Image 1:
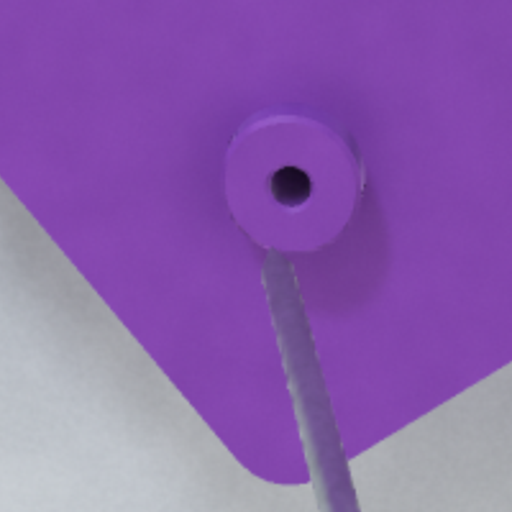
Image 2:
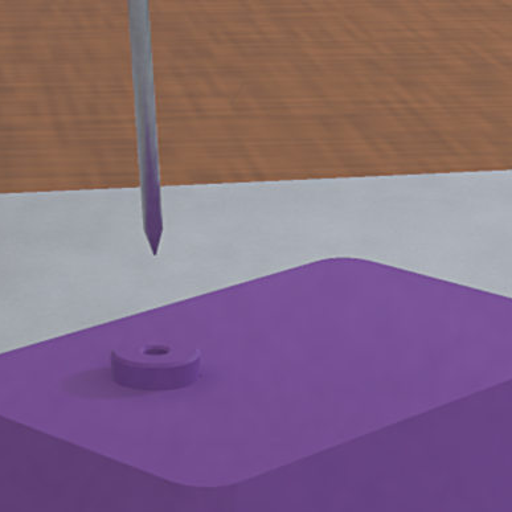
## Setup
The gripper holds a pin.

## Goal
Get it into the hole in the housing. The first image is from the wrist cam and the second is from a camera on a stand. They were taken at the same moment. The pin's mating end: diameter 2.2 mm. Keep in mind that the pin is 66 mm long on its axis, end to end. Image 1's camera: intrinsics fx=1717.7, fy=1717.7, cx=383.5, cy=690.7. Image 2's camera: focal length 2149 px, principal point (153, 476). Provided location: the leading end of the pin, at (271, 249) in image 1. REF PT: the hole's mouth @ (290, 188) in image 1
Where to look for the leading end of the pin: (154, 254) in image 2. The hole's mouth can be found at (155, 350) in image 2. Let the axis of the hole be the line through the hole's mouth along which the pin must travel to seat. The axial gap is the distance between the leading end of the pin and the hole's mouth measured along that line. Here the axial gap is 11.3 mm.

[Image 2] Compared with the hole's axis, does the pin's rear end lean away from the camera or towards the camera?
towards
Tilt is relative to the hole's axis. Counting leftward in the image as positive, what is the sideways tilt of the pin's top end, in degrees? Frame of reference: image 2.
3°
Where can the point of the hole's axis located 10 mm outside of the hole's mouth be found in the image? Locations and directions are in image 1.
(273, 241)
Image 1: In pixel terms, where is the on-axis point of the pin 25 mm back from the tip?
(326, 459)
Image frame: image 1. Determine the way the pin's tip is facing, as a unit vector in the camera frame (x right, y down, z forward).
[-0.17, -0.66, 0.73]
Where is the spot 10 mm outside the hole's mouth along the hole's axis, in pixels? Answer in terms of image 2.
(155, 265)
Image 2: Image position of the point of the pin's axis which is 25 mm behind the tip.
(141, 48)
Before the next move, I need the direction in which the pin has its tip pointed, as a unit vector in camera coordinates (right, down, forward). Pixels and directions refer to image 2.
[0.06, 0.81, 0.59]
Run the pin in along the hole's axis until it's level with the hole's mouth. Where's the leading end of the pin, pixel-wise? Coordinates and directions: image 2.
(154, 350)
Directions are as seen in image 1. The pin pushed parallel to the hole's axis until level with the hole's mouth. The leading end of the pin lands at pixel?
(290, 189)
